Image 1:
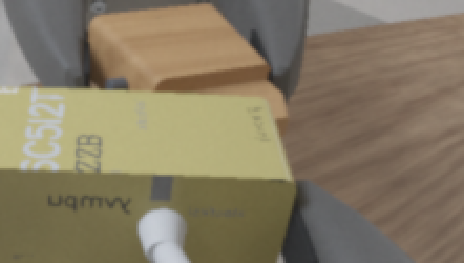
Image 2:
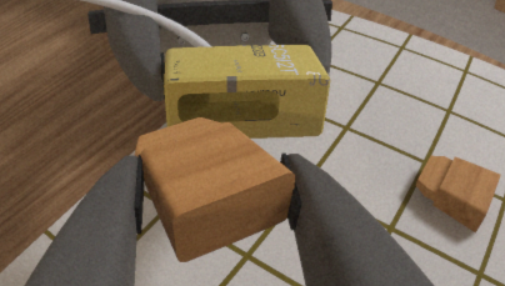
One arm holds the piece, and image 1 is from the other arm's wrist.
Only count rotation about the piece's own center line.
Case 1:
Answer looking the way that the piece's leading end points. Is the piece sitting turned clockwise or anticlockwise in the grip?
anticlockwise

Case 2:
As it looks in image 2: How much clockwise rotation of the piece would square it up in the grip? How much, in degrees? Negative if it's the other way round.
+5
